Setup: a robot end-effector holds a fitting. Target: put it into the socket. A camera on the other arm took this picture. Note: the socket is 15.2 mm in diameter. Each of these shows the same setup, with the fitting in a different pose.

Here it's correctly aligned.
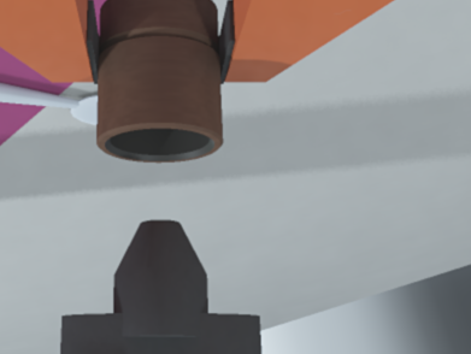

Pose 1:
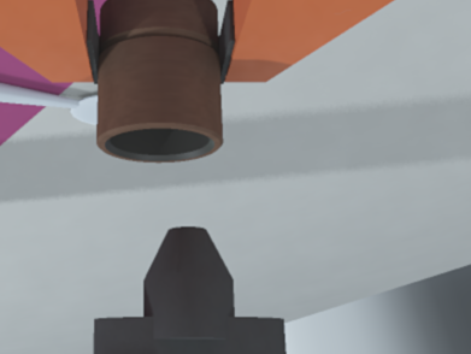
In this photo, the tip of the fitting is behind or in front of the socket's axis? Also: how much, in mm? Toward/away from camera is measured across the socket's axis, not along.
behind, 5 mm
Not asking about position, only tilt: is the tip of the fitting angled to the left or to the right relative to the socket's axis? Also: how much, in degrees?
0.0°
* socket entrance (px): (159, 145)
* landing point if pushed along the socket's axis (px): (185, 155)
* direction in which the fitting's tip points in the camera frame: [0.00, -0.92, 0.39]

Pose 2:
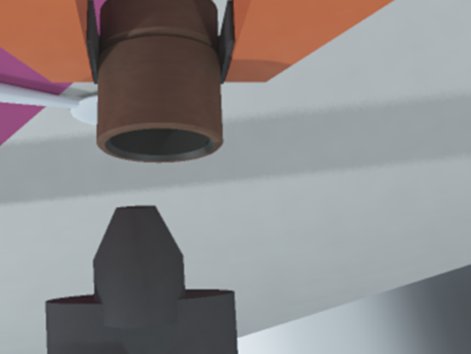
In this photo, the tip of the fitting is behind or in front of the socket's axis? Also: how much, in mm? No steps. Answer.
0 mm
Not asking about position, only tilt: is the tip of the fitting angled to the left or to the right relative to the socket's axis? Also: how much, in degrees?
left, 2.8°
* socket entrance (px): (159, 145)
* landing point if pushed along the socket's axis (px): (136, 146)
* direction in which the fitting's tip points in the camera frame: [-0.05, -0.99, 0.11]

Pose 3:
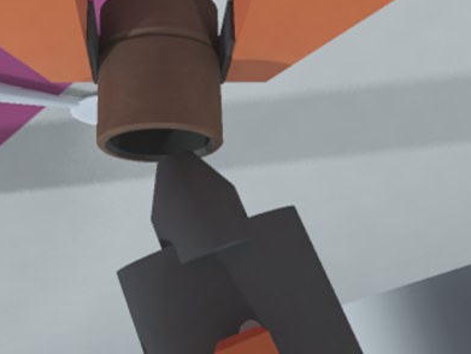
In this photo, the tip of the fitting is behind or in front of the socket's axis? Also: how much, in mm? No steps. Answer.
0 mm
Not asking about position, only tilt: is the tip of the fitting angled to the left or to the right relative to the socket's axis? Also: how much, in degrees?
left, 20.1°
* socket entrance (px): (159, 145)
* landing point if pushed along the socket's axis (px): (174, 145)
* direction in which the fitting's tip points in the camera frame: [-0.34, -0.84, 0.43]

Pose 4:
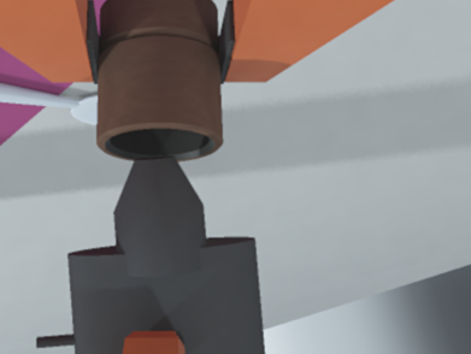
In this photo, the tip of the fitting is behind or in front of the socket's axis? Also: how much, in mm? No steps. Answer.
in front, 3 mm
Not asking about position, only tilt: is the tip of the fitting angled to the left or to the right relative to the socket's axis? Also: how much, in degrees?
left, 4.3°
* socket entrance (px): (159, 145)
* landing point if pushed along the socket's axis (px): (154, 140)
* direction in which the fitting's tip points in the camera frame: [-0.08, -1.00, 0.05]

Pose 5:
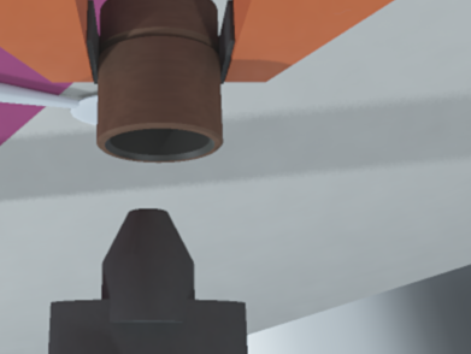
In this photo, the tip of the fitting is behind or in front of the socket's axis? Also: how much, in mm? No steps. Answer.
behind, 1 mm
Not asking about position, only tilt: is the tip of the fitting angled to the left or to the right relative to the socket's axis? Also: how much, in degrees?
right, 0.1°
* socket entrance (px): (159, 145)
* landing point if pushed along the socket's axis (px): (148, 148)
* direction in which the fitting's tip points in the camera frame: [0.00, -0.92, 0.40]

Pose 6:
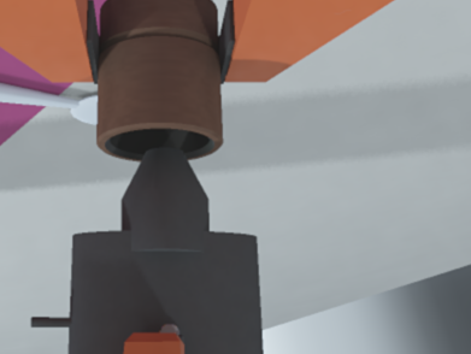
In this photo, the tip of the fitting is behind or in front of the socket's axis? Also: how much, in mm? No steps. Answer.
behind, 3 mm
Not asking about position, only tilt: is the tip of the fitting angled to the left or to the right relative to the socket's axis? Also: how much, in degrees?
0.0°
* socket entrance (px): (159, 145)
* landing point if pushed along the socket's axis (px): (164, 152)
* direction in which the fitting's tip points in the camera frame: [0.00, -0.92, 0.39]

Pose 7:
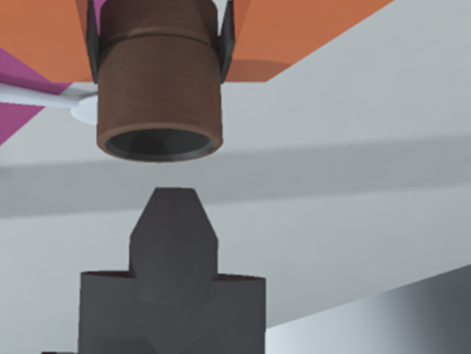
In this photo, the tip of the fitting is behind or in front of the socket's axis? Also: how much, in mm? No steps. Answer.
behind, 2 mm
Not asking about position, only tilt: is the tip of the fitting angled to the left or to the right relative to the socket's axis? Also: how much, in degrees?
right, 2.0°
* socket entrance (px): (159, 145)
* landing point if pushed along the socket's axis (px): (174, 148)
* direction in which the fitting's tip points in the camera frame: [0.03, -0.99, 0.12]
